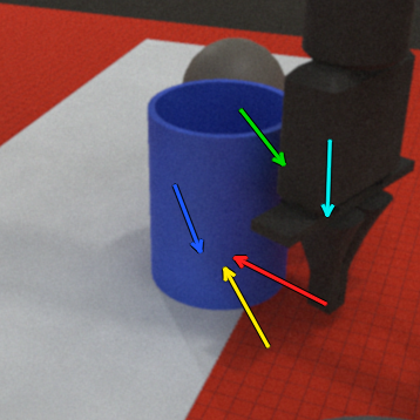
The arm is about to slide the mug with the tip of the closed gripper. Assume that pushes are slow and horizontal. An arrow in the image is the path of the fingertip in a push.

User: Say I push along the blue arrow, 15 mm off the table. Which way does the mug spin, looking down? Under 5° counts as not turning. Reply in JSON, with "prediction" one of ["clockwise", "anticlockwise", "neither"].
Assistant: {"prediction": "anticlockwise"}
